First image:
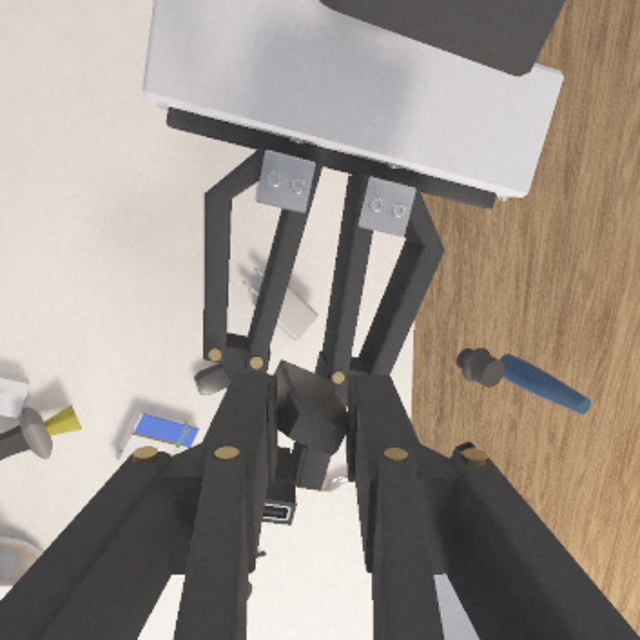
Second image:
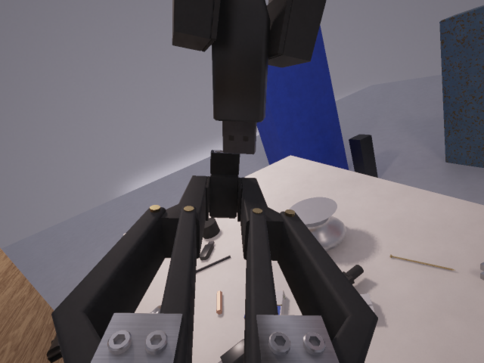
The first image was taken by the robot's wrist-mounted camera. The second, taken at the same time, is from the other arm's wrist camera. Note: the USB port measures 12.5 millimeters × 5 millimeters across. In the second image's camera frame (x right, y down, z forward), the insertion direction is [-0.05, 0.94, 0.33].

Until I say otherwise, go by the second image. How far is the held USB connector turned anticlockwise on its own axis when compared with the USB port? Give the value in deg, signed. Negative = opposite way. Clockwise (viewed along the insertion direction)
-13
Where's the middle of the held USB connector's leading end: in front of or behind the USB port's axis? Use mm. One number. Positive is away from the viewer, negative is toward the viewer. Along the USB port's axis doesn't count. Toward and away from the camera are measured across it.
-61.6
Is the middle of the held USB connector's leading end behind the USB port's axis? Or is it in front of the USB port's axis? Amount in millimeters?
61.6 mm in front
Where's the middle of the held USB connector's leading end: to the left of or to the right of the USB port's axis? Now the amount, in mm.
6.6 mm right
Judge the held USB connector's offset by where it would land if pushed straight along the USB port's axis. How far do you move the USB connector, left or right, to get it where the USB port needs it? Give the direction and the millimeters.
6.6 mm left
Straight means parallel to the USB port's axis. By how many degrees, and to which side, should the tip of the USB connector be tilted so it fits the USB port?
2° to the left
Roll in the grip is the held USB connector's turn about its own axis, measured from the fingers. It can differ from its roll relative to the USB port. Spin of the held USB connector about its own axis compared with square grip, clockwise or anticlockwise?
clockwise
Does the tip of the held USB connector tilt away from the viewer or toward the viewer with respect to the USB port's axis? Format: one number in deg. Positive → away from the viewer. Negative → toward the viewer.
5
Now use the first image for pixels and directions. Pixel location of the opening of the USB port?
(271, 511)
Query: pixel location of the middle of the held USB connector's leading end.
(294, 371)
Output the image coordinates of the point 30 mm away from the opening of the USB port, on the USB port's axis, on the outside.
(273, 565)
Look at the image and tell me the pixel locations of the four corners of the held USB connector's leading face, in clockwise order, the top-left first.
(280, 358), (314, 372), (308, 384), (274, 371)
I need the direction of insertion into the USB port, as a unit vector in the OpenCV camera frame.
[-0.12, -0.41, 0.90]
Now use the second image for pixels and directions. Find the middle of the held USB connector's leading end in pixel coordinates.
(239, 152)
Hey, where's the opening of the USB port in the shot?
(225, 151)
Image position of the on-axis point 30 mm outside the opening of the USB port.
(227, 100)
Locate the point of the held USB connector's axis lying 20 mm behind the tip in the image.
(240, 95)
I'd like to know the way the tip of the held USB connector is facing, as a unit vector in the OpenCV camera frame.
[-0.01, 0.91, 0.40]
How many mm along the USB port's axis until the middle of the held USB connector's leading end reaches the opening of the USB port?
11.2 mm
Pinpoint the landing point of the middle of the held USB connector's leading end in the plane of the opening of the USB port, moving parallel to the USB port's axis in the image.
(237, 180)
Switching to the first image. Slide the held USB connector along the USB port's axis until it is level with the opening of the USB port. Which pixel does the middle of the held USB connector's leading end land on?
(292, 359)
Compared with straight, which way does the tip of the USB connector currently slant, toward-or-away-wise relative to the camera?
Away from the camera
